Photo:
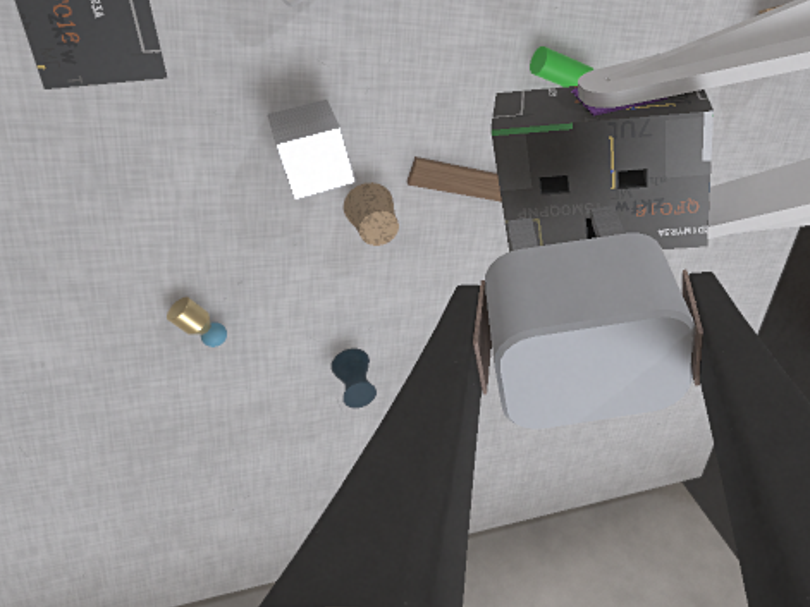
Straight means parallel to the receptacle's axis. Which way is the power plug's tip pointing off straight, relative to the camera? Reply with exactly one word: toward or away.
toward

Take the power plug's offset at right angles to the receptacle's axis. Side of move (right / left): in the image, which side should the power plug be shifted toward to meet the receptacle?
Right

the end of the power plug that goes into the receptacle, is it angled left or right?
left
